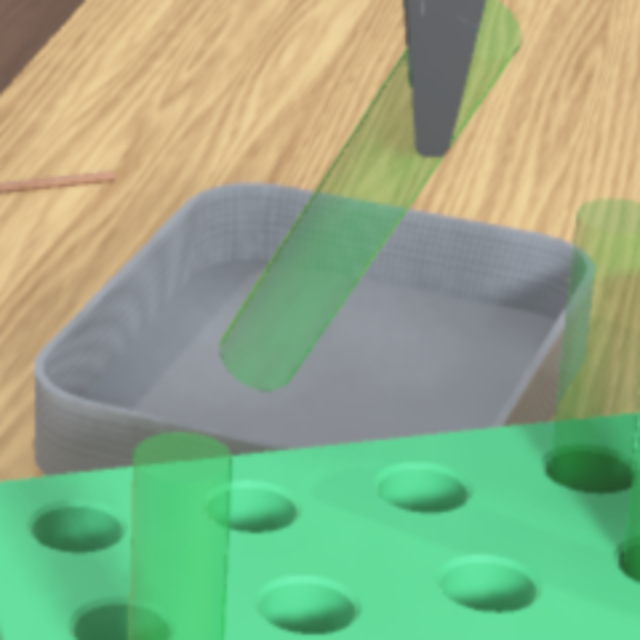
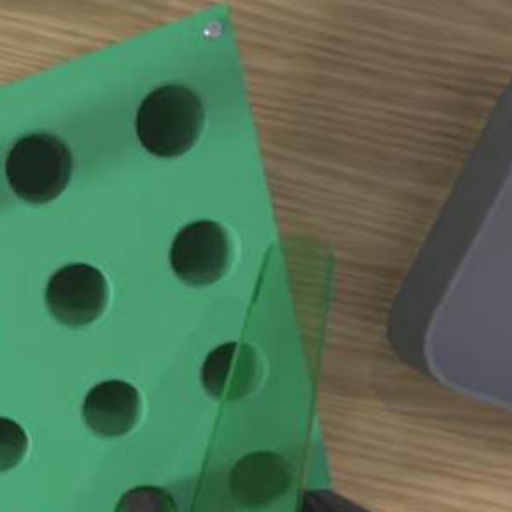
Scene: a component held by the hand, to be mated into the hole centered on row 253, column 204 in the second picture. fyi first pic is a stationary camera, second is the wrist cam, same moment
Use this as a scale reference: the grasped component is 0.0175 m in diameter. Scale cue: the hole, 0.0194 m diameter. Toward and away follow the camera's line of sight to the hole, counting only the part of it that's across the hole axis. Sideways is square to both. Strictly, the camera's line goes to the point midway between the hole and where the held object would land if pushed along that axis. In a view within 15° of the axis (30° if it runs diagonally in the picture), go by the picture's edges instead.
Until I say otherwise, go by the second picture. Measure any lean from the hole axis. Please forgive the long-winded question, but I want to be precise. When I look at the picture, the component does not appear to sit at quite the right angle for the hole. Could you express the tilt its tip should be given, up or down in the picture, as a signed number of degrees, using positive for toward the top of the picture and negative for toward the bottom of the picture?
-28°
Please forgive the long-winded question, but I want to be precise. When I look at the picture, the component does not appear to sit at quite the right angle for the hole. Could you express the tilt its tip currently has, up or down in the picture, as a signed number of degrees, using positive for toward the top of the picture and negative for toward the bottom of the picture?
+28°
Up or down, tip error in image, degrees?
Up 28°
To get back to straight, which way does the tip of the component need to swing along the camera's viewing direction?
Toward the camera
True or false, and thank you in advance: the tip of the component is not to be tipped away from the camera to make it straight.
True
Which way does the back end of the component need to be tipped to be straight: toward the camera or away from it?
The back end needs to be tipped away from the camera.
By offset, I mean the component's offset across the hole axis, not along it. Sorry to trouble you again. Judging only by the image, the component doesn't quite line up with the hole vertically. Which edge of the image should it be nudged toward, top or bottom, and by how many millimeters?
Bottom, 7.3 mm
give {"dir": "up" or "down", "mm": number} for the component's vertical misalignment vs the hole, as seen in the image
{"dir": "up", "mm": 7.3}
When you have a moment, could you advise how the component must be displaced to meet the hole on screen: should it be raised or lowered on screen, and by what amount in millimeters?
Lowered, 7.3 mm
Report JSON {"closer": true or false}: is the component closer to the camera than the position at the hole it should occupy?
{"closer": false}
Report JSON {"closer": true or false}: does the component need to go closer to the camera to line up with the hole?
{"closer": true}
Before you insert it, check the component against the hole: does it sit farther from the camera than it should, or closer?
Farther
